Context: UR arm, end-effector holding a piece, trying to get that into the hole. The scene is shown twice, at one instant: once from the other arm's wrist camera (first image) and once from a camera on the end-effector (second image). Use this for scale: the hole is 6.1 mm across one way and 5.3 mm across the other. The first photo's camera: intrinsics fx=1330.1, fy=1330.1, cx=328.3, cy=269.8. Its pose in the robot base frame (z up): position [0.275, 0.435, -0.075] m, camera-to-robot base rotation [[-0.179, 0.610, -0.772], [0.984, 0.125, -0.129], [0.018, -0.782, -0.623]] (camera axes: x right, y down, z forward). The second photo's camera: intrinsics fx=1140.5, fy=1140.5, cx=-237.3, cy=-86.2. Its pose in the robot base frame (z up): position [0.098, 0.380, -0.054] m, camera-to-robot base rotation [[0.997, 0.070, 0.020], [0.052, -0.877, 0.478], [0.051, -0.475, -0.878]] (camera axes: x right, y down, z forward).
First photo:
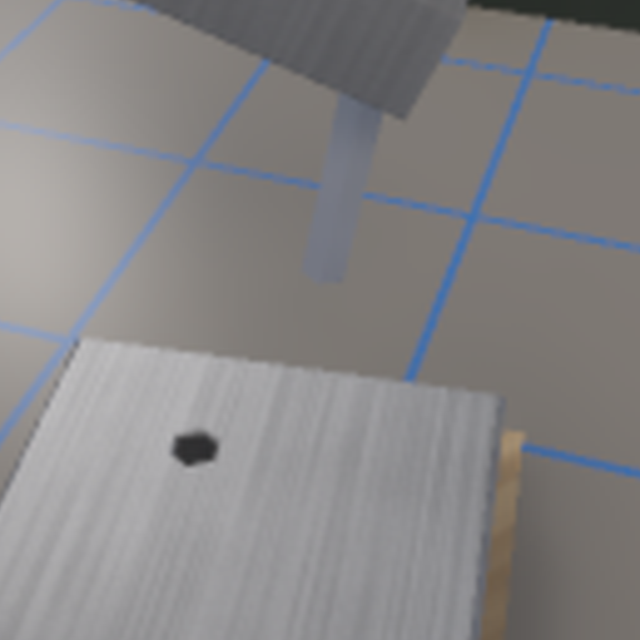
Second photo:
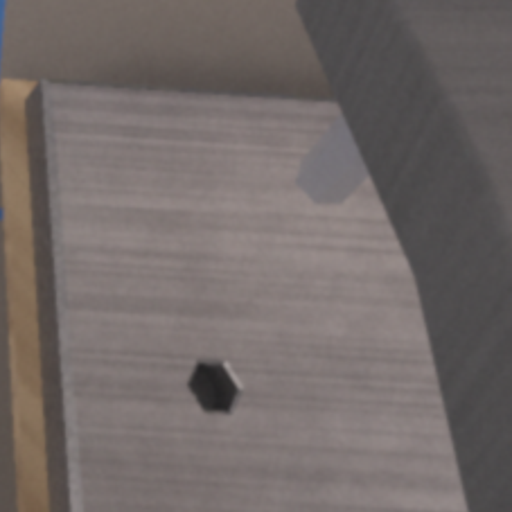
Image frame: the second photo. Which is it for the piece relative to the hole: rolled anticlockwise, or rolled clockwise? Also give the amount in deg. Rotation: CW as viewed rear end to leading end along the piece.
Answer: 3° anticlockwise

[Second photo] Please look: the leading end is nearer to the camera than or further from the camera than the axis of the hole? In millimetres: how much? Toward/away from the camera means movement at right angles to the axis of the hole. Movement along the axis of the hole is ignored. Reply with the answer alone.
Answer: 7 mm further

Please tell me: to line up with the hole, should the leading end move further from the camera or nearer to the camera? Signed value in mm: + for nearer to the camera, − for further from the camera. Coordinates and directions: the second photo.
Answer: +7

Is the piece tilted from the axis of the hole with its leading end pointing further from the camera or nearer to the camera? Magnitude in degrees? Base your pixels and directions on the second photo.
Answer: 0°

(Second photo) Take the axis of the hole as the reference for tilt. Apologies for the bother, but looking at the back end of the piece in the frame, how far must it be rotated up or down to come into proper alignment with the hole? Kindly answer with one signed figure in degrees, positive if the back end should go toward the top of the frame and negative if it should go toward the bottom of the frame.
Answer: -10°
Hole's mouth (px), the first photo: (194, 447)
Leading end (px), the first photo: (323, 271)
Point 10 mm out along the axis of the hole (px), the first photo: (191, 390)
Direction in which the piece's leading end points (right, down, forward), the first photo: [-0.18, 0.79, 0.58]
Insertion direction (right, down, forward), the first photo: [-0.02, 0.78, 0.62]
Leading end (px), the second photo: (320, 183)
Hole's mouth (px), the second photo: (215, 386)
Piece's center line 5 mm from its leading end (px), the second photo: (339, 162)
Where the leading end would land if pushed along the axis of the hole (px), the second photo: (201, 249)
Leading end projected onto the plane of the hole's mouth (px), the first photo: (319, 468)

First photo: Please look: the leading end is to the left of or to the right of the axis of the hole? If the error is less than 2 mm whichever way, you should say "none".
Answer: Right

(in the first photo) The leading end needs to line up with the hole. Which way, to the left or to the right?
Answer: Left
